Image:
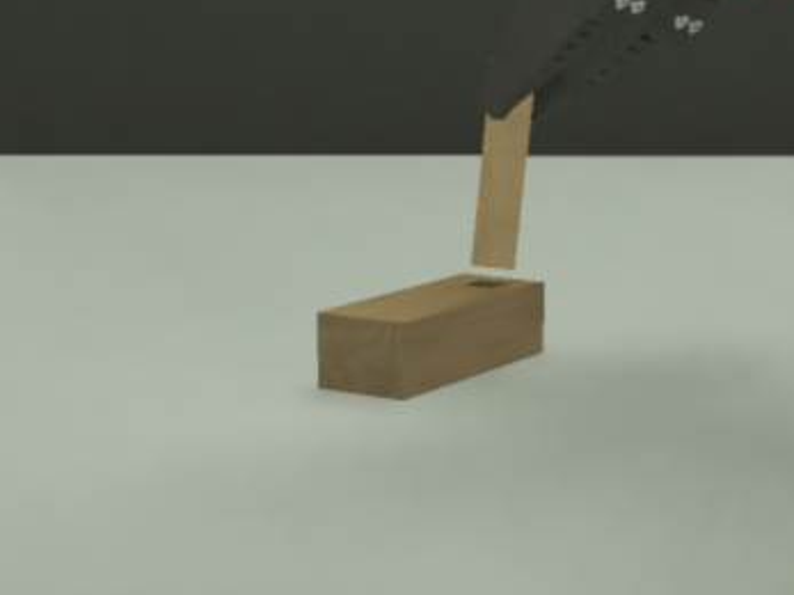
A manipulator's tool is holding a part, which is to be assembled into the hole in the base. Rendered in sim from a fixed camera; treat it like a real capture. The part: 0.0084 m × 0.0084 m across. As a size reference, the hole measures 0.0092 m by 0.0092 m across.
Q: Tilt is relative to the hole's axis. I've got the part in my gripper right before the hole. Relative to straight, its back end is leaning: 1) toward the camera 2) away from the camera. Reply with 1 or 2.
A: 2
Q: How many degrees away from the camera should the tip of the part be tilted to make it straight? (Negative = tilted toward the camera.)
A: 10°
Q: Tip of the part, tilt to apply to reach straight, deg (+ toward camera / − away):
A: -10°
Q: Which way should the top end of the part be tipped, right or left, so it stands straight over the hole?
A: It should be tipped left.
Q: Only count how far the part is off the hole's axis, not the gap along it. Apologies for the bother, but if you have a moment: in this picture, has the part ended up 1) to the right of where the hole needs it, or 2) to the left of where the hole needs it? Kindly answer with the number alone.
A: 1
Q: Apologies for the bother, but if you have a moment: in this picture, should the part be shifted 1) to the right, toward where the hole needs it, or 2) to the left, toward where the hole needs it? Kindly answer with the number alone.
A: 2
